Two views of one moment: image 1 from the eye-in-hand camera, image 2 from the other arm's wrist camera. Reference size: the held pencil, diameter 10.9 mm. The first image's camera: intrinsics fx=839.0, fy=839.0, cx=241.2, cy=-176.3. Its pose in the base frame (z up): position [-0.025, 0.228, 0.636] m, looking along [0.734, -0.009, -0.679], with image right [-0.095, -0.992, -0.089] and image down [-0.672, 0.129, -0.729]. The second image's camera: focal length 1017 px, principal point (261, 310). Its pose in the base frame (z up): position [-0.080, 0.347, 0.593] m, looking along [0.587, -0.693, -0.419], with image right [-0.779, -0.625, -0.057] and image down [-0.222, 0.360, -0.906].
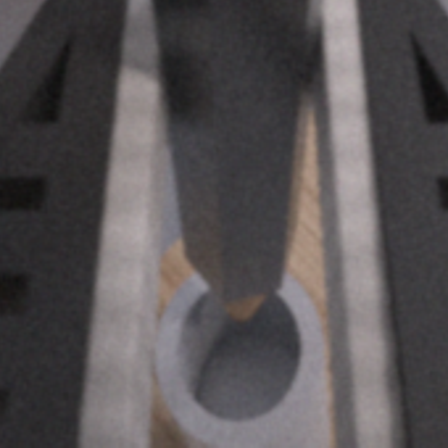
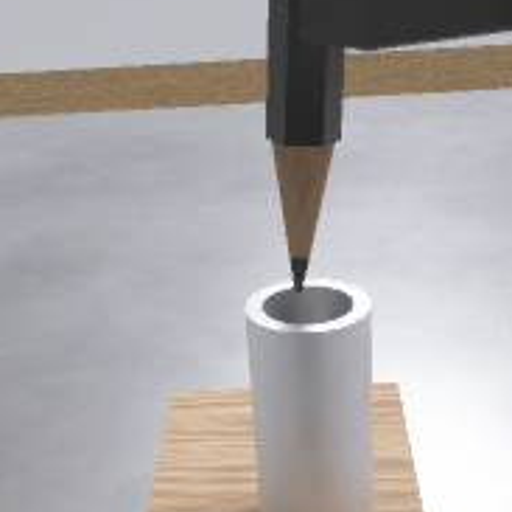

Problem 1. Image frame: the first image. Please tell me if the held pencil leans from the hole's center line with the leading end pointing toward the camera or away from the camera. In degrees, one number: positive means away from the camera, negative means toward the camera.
2
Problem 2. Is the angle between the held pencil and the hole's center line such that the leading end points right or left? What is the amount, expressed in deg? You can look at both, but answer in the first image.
5 degrees left
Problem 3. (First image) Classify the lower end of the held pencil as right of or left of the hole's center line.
Right
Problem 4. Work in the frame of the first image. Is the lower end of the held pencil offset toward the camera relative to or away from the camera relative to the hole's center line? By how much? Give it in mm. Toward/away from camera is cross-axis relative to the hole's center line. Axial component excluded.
2.0 mm away
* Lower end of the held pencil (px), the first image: (241, 320)
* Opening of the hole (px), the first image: (239, 346)
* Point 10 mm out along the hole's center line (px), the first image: (230, 317)
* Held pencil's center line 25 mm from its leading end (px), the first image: (241, 237)
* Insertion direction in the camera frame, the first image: [0.09, 0.73, 0.68]
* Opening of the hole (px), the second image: (307, 304)
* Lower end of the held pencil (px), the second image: (298, 290)
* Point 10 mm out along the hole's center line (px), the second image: (305, 243)
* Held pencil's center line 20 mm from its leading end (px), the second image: (302, 162)
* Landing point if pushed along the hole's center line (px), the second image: (298, 300)
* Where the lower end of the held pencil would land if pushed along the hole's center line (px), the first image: (242, 324)
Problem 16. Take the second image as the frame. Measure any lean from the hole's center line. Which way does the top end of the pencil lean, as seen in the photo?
Right
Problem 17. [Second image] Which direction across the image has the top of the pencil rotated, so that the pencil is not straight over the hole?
Right
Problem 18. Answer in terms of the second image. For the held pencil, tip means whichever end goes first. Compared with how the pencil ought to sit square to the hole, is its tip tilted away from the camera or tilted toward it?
Toward it
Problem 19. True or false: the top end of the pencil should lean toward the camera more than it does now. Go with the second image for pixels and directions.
True
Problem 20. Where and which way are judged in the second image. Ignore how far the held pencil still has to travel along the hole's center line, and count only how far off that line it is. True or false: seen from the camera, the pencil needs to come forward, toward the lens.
True
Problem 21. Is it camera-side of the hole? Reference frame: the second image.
No.
